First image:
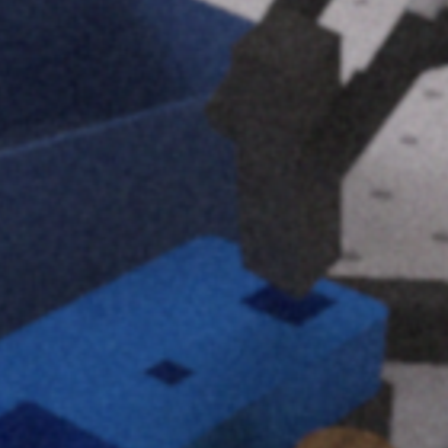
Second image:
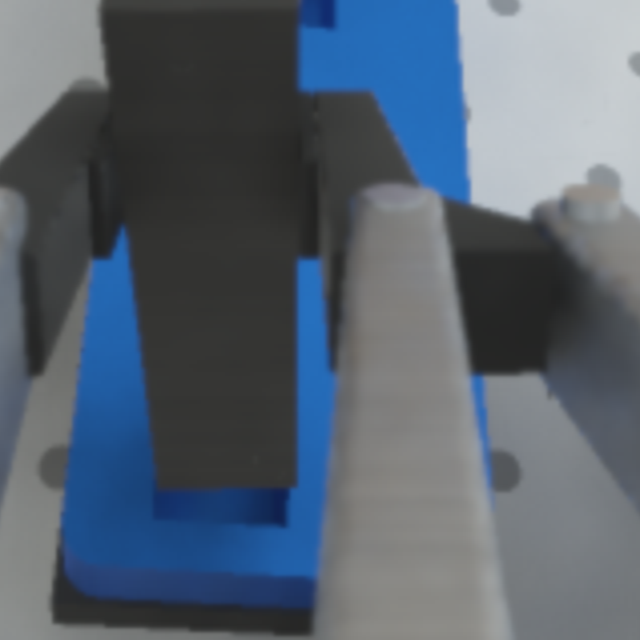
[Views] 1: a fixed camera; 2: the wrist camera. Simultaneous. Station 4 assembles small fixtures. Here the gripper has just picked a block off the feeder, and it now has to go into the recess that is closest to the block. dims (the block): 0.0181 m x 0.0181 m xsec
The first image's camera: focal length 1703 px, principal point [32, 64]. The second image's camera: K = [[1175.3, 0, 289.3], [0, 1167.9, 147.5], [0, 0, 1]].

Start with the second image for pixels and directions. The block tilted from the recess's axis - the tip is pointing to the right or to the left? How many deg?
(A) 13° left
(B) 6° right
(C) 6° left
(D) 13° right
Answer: D

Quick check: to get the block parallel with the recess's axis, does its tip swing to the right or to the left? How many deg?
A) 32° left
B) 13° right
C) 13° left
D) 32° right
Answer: C

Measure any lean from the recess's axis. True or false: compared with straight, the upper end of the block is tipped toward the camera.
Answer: False
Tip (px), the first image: [291, 263]
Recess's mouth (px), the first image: [288, 301]
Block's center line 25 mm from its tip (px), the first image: [290, 193]
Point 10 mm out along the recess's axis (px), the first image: [290, 266]
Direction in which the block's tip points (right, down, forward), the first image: [0.11, 0.76, 0.64]
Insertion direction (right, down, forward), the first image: [0.00, 0.93, 0.36]
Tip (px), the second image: [229, 432]
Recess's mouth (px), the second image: [223, 456]
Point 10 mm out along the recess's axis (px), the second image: [231, 434]
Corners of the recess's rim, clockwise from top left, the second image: [162, 388], [290, 397], [288, 527], [151, 519]
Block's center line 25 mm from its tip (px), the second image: [222, 306]
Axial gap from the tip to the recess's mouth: 11.0 mm
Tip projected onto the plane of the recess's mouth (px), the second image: [221, 456]
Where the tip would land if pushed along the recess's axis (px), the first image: [289, 301]
